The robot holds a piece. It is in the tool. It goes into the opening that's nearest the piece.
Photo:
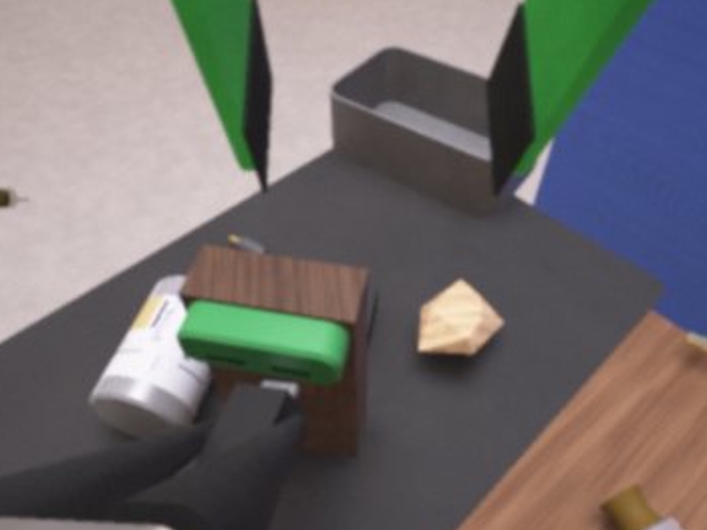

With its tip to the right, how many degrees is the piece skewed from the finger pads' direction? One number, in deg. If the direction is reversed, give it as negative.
9
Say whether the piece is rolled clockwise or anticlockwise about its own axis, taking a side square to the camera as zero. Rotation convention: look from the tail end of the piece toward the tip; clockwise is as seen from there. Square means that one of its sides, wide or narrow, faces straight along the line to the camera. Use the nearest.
Anticlockwise
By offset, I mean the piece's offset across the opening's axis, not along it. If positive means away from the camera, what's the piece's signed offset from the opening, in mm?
+4.2 mm
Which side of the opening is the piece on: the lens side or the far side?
the far side
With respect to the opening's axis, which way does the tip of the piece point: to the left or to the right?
Right
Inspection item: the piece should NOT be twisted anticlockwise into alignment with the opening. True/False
True
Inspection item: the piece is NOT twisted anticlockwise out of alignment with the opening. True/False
False
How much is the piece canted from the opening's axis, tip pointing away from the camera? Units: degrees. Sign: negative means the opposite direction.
-2
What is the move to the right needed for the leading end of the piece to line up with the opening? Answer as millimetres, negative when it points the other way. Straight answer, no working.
1.8
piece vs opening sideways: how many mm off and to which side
1.8 mm, left
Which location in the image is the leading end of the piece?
(281,384)
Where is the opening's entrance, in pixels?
(290,371)
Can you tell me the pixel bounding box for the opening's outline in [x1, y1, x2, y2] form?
[269, 365, 310, 377]
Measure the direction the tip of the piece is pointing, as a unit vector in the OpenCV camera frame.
[0.30, -0.74, 0.60]
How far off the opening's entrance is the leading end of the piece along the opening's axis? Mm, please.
4.3 mm
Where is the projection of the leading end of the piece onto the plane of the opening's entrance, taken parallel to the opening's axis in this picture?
(284,374)
